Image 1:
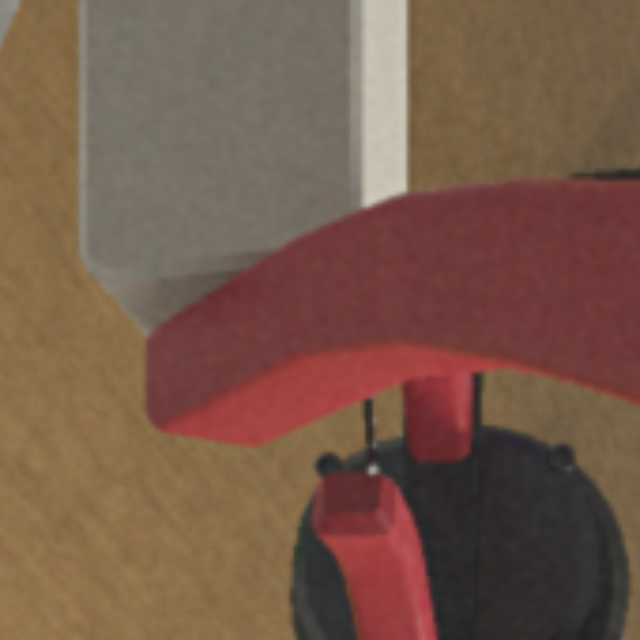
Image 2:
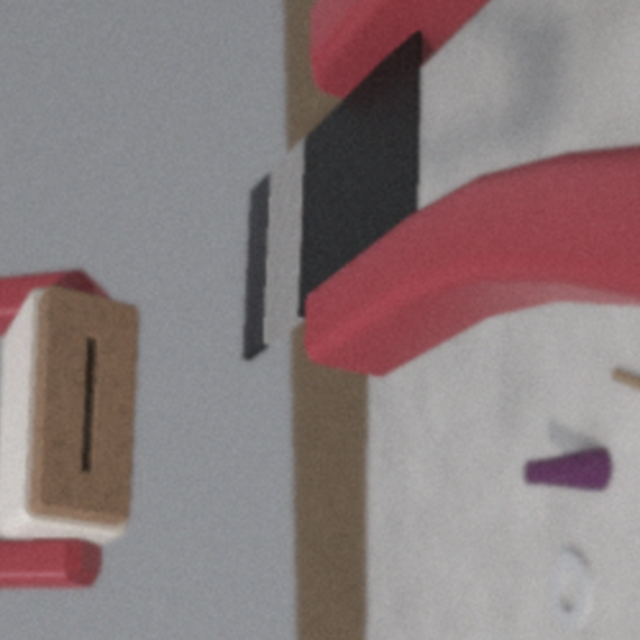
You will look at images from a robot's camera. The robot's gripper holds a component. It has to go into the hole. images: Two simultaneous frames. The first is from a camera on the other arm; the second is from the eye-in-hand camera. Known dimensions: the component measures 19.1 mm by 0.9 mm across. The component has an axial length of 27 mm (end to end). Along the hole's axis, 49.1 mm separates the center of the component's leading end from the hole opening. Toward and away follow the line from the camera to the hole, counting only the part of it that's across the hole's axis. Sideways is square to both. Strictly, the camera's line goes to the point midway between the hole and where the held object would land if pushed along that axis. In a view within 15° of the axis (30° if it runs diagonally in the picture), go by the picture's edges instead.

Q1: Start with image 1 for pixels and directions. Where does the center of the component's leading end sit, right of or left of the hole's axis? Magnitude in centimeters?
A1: 0.30 cm left
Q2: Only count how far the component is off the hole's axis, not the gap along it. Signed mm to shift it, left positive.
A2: -3.0 mm
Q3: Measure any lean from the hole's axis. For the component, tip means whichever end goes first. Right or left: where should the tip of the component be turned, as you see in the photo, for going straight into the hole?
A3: left
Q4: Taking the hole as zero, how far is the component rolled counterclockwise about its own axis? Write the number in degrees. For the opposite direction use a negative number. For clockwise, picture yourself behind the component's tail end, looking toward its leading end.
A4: -4
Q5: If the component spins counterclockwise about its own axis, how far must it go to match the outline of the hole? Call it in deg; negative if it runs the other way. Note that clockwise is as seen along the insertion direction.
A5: +4
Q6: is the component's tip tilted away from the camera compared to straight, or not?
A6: no
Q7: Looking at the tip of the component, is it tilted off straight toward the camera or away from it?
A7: Toward
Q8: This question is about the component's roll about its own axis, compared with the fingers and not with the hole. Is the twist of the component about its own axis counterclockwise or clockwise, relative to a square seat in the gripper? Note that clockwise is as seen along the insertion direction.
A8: clockwise
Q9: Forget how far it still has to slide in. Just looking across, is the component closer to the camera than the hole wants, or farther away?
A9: farther away
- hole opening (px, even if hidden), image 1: (300, 151)
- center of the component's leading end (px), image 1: (364, 367)
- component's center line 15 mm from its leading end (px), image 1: (368, 393)
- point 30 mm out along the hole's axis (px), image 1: (367, 299)
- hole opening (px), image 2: (90, 403)
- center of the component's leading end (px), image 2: (249, 275)
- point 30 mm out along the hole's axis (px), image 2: (158, 332)
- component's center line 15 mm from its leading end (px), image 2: (335, 199)
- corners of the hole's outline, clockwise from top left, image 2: (88, 335), (98, 337), (92, 471), (82, 469)
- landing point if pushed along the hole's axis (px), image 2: (112, 407)
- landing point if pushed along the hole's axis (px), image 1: (254, 155)
